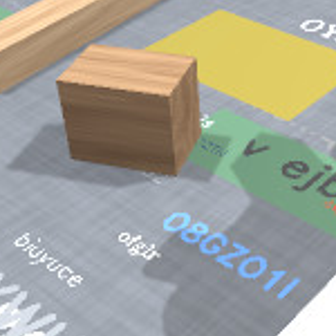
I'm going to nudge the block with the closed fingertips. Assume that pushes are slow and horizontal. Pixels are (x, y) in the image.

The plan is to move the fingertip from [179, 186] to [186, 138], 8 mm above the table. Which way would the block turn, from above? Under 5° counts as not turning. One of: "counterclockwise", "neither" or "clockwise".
counterclockwise

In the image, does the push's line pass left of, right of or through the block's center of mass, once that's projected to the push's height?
Right of it

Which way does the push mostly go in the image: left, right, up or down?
up
